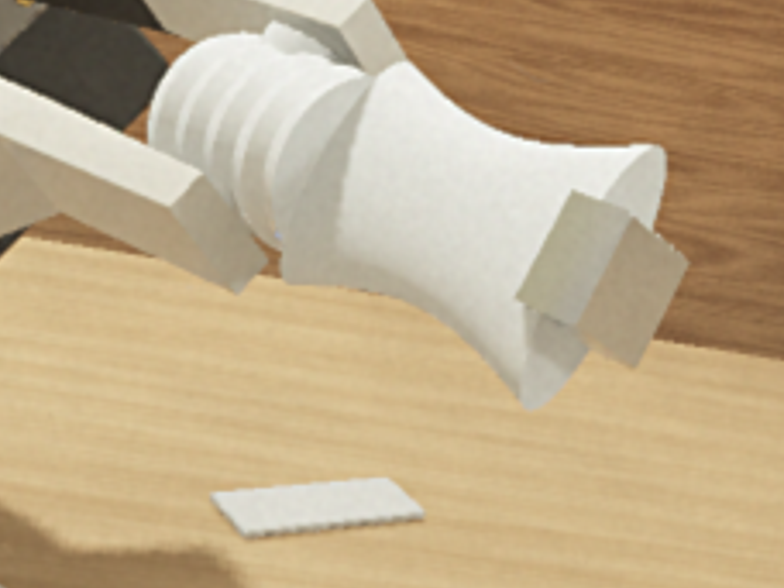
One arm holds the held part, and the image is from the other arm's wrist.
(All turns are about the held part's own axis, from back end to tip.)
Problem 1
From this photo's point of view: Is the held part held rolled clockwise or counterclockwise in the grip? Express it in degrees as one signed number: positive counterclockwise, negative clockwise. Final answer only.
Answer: 16.5

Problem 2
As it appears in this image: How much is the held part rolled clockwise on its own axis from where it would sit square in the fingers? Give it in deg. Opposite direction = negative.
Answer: -16.5
